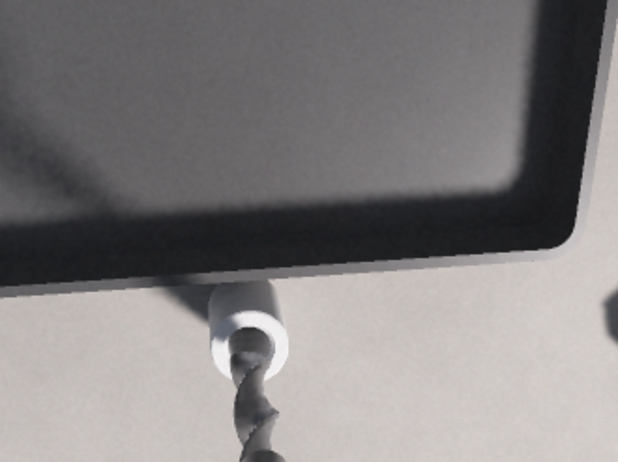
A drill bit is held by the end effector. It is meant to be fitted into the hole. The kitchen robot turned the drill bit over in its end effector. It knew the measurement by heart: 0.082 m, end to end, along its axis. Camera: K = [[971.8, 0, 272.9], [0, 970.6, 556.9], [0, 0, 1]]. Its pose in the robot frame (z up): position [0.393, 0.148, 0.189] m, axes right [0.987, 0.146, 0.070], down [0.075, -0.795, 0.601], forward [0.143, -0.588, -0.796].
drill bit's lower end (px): (250, 361)
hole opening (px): (249, 348)
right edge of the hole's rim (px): (271, 346)
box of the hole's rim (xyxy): [227, 328, 271, 368]
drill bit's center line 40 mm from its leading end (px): (261, 454)
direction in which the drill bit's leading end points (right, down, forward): [-0.07, -0.60, 0.80]
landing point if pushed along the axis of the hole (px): (249, 349)
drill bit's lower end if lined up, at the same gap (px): (251, 360)
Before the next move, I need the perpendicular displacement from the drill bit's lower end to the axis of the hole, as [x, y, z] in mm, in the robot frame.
[0.1, 0.2, 0.0]
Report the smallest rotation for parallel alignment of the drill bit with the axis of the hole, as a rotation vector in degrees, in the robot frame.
[0, 0, 0]
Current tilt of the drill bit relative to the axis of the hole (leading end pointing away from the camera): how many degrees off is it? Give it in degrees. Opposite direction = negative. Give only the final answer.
0.0
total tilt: 0.1 degrees
